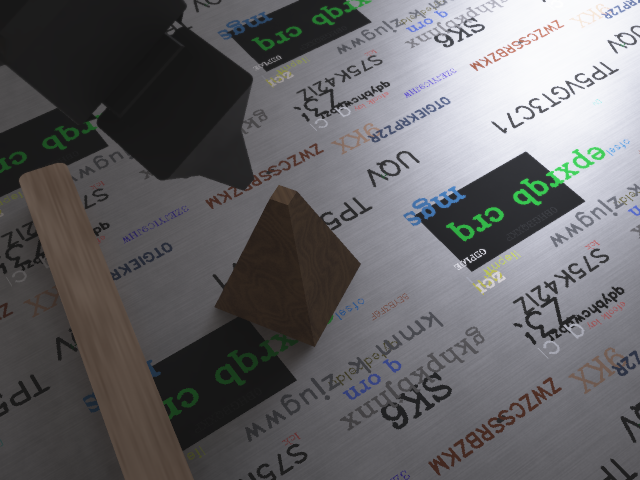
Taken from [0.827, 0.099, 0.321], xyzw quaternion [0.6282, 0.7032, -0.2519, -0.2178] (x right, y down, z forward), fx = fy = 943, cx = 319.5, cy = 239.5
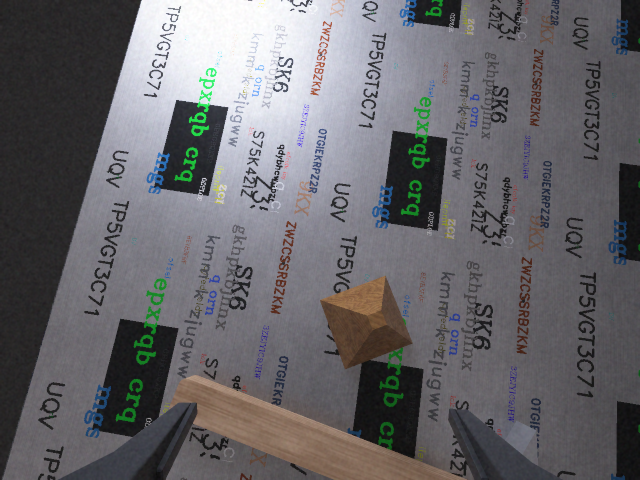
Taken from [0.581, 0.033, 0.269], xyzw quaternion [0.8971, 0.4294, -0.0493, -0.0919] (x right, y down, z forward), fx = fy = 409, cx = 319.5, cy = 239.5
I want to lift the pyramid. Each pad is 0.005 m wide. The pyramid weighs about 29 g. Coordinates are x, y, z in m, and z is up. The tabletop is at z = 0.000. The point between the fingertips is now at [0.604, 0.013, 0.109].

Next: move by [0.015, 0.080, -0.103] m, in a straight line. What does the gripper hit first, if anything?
The pyramid
